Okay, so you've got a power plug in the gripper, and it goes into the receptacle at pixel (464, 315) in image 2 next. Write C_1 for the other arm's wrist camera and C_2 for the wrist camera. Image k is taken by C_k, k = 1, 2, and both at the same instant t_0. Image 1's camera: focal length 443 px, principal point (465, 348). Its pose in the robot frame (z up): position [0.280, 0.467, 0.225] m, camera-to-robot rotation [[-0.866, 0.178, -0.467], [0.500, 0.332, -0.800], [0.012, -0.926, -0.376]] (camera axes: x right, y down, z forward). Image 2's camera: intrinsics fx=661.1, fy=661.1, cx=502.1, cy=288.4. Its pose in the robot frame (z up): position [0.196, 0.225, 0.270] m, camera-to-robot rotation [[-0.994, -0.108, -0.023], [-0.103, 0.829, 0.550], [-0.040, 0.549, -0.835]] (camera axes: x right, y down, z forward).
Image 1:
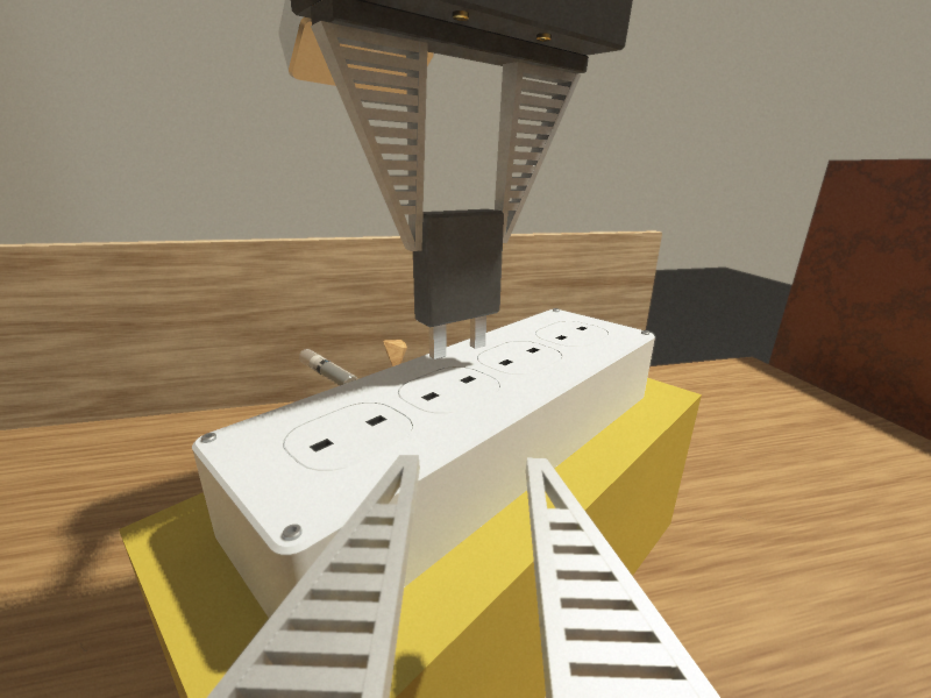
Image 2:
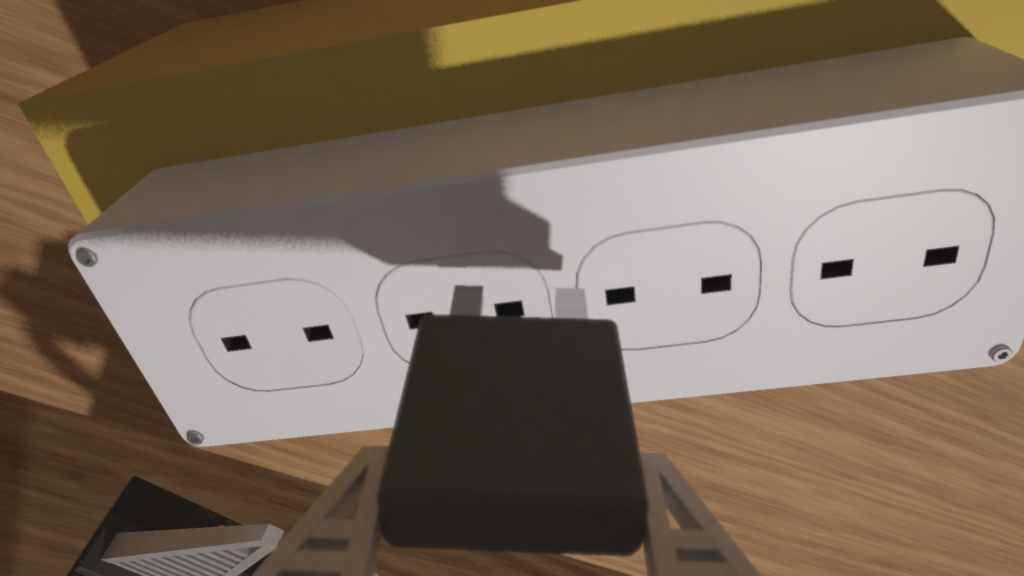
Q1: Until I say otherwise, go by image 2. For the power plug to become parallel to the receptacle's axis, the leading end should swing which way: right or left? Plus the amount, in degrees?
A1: 0°
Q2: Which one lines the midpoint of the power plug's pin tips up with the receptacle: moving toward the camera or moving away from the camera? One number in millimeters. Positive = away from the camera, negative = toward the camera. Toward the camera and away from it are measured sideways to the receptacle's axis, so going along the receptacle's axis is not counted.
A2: +13.9
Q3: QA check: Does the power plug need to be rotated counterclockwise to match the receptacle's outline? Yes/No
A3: Yes
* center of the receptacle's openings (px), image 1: (449, 387)
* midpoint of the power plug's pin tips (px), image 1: (458, 351)
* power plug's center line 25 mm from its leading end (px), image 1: (458, 298)
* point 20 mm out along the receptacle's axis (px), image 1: (449, 343)
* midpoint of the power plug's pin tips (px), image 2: (519, 293)
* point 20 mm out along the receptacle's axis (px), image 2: (456, 368)
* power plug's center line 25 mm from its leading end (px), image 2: (516, 366)
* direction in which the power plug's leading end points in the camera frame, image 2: [0.04, -0.55, 0.83]
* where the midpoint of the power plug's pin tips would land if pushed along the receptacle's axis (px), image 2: (520, 271)
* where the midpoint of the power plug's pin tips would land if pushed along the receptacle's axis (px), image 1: (458, 369)
